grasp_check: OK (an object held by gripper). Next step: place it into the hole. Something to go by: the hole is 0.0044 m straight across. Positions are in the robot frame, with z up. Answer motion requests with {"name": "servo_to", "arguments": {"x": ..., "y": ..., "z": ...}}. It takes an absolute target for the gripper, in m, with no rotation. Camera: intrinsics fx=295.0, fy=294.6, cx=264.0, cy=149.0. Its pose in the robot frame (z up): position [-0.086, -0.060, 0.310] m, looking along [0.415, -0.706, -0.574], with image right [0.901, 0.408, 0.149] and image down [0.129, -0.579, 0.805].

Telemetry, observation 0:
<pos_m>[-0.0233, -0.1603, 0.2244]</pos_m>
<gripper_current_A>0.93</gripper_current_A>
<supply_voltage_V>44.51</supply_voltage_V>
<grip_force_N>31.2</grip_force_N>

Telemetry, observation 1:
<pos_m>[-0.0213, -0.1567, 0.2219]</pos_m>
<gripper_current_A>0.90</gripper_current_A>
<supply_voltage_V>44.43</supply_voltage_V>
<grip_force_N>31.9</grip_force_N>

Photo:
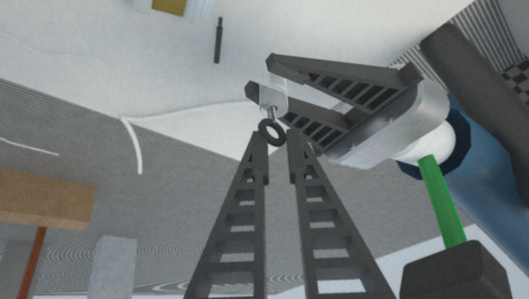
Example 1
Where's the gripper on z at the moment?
0.2219
